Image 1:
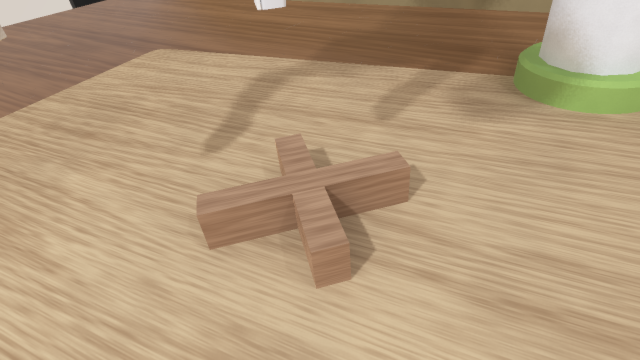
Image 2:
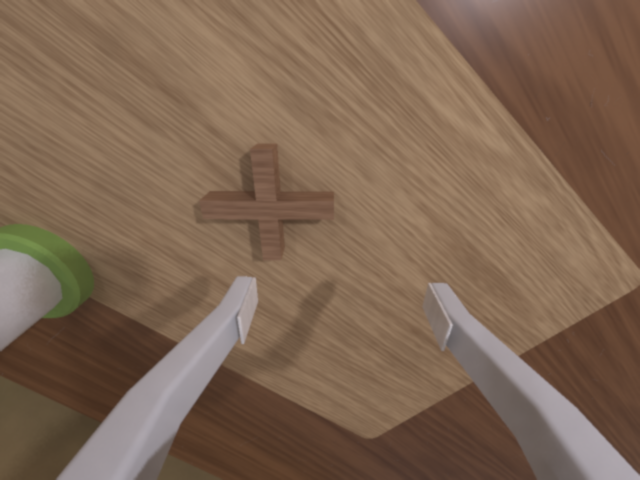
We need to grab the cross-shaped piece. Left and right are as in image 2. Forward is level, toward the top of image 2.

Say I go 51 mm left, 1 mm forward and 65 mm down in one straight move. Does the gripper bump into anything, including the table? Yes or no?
No
